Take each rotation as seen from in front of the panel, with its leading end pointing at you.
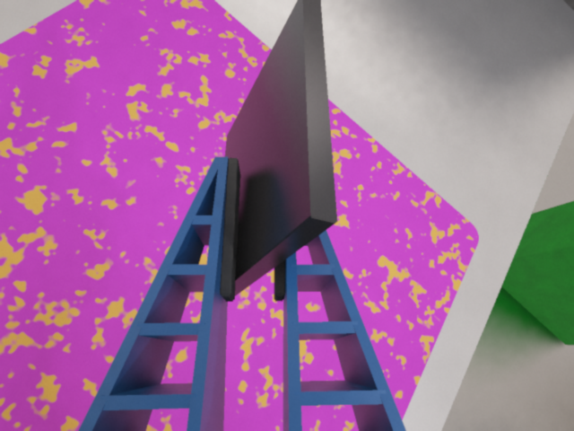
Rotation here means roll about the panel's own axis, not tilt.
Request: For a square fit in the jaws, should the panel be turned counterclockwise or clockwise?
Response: clockwise
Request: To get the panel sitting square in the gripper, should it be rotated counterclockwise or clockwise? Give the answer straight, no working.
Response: clockwise
